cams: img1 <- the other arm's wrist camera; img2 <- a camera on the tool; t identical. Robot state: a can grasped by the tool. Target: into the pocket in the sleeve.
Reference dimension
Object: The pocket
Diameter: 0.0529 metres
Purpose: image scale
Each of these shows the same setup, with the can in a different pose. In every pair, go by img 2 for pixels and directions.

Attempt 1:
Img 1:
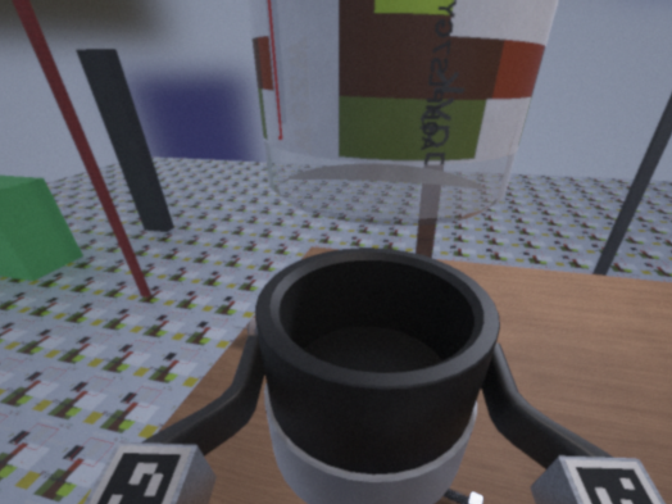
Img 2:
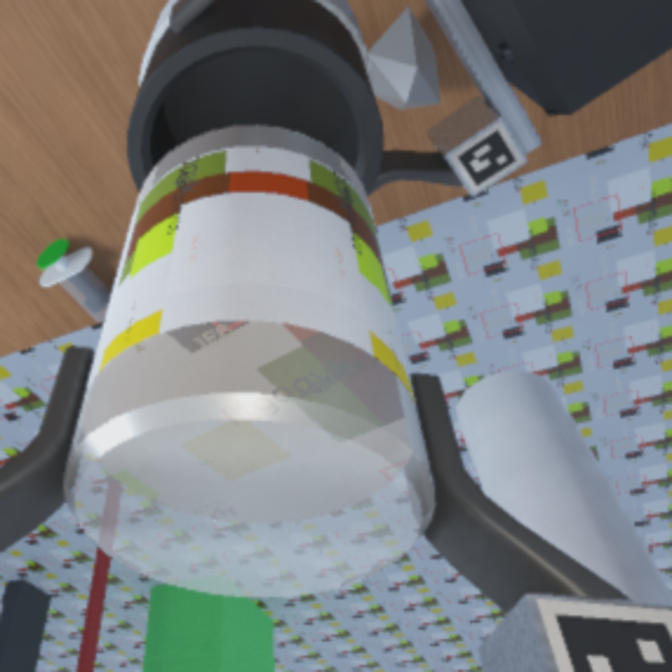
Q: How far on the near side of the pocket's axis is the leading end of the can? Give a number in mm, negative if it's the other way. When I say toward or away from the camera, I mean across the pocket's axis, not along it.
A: 0.0
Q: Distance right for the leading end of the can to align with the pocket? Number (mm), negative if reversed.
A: 0.0
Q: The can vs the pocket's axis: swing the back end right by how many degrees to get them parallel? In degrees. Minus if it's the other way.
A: 0
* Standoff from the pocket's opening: 29.6 mm

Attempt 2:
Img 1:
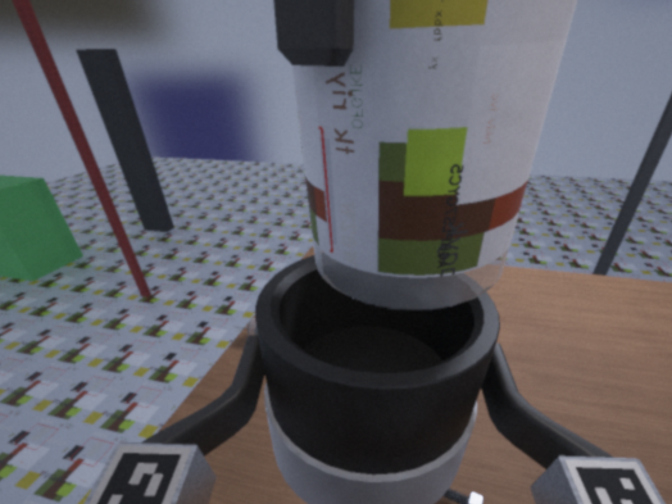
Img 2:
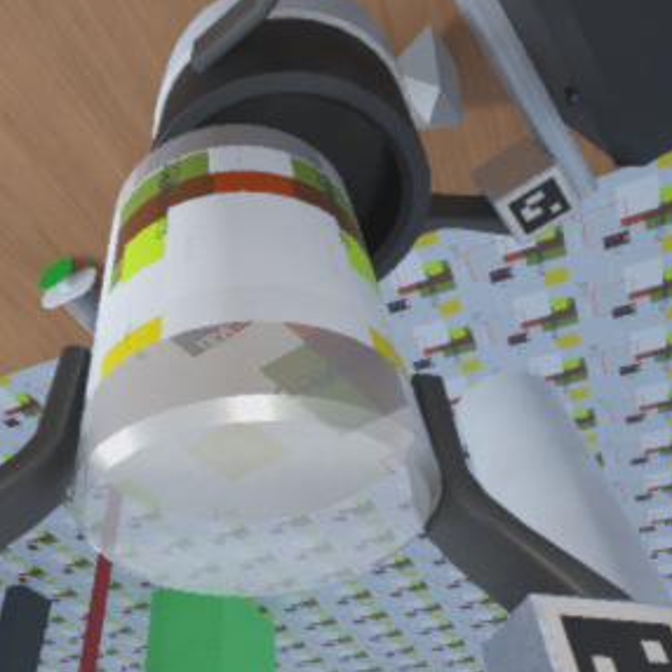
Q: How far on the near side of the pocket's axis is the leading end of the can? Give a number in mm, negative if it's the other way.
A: 1.5
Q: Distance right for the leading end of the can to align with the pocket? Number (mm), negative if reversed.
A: 11.5
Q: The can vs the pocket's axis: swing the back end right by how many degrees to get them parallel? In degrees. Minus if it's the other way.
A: -5
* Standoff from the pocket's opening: 8.0 mm

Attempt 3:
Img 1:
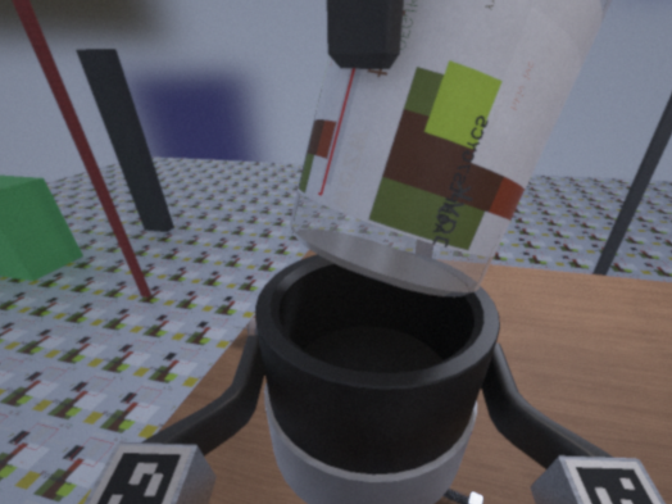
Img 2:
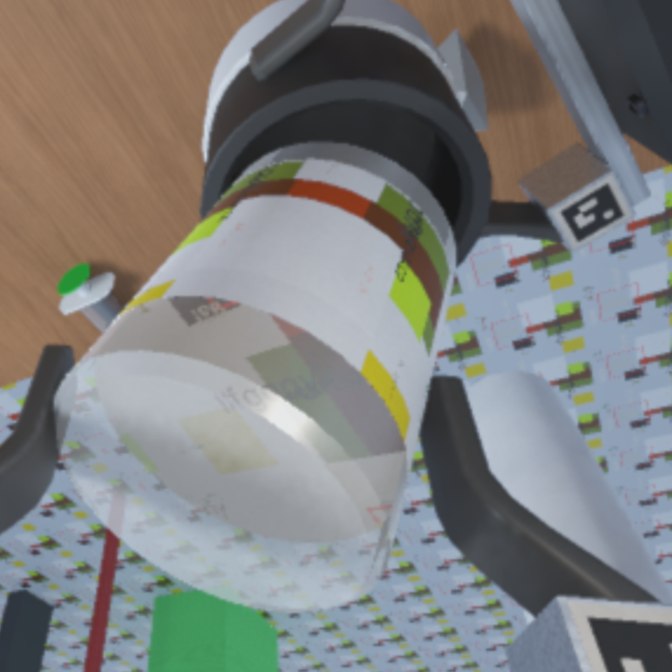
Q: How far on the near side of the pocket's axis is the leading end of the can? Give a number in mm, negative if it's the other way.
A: -0.2
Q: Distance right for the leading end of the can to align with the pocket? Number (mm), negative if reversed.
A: 3.0
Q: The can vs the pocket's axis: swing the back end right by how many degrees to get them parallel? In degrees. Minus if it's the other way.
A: 19
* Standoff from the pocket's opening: 10.6 mm

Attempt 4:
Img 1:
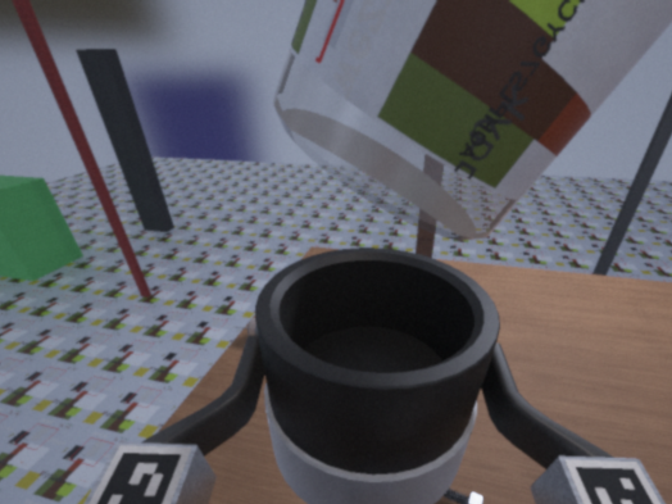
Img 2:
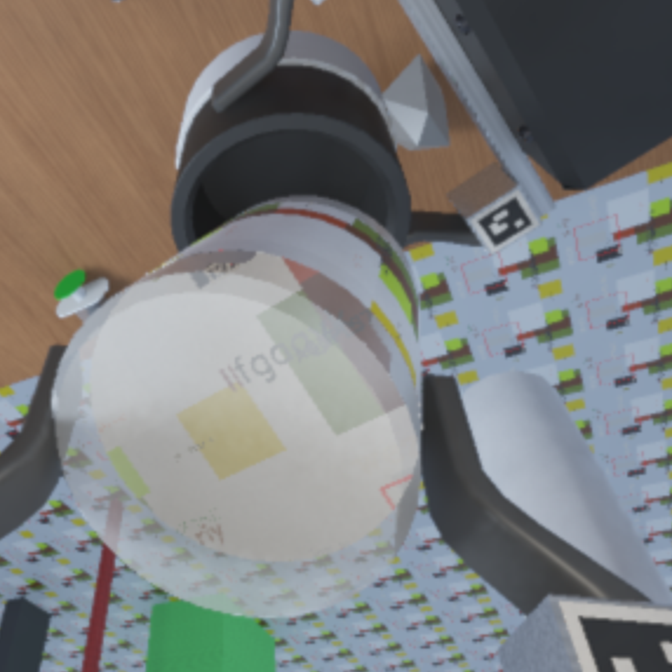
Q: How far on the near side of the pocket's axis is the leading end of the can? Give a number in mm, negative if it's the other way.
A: 1.3
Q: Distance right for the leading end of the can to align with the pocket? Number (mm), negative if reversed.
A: -2.4
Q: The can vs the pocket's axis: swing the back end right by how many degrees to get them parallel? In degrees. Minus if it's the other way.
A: 11
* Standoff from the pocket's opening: 33.8 mm

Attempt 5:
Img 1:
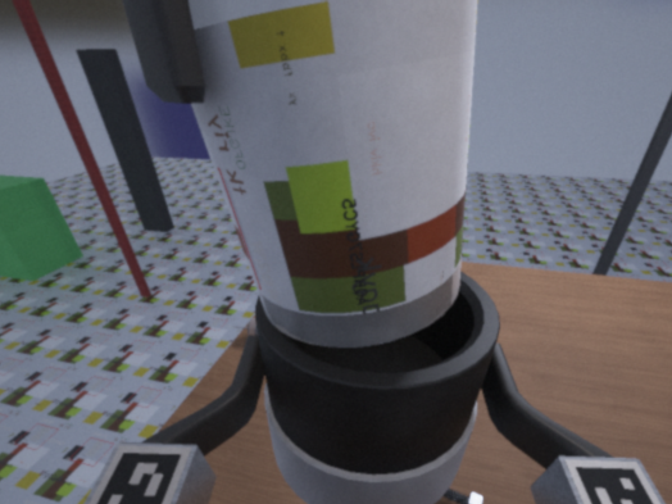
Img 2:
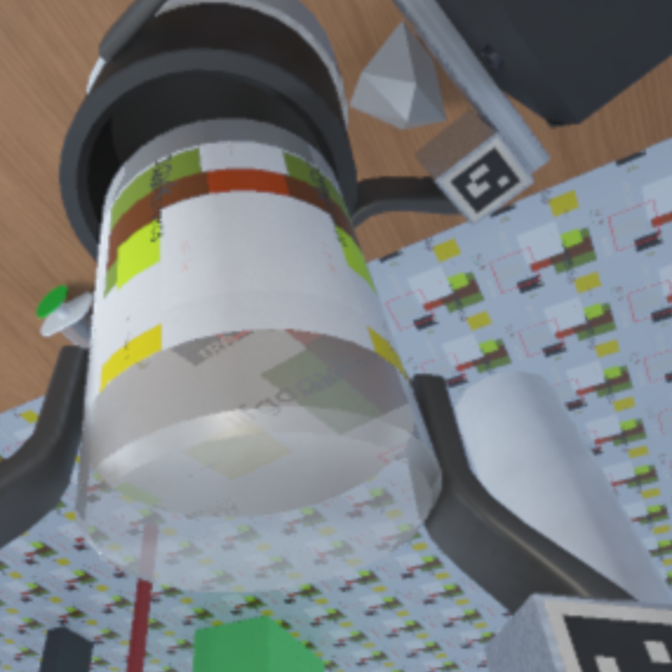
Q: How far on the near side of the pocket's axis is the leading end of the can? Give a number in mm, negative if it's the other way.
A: -2.3
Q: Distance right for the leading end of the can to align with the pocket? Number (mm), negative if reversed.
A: -4.0
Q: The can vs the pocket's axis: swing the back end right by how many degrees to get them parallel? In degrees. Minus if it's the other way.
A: -8
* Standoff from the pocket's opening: 3.7 mm

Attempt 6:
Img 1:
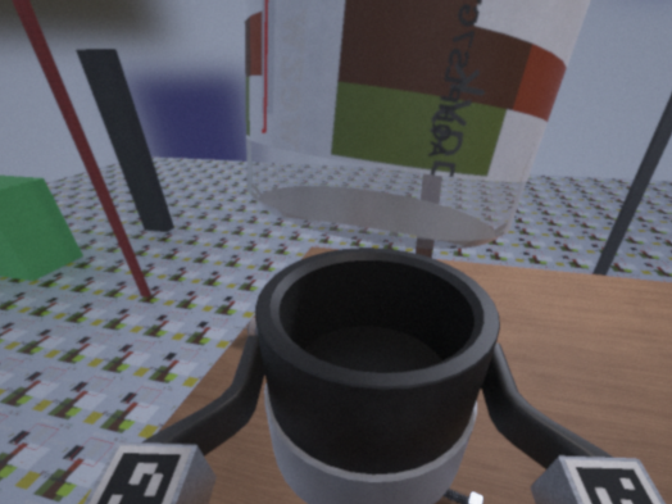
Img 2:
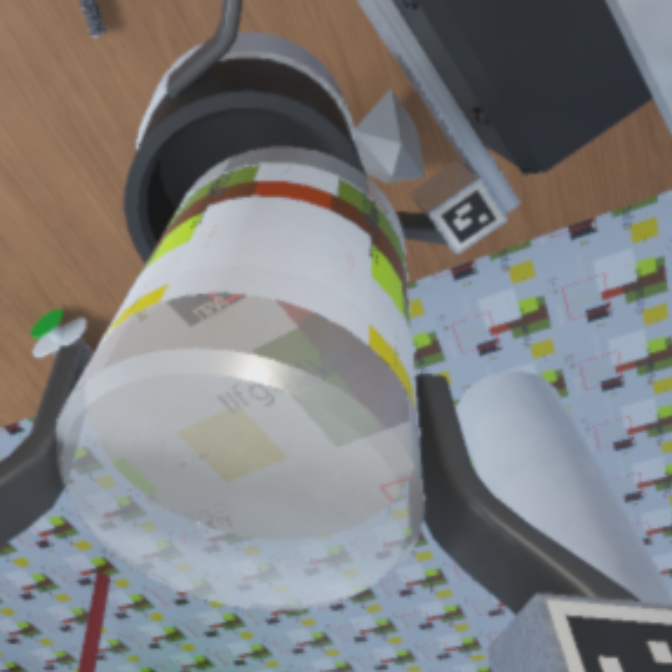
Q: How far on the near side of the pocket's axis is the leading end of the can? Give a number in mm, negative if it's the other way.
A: 4.5
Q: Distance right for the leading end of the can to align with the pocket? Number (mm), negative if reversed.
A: -9.5
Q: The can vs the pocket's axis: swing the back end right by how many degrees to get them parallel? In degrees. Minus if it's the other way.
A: 9
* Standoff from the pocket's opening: 28.0 mm
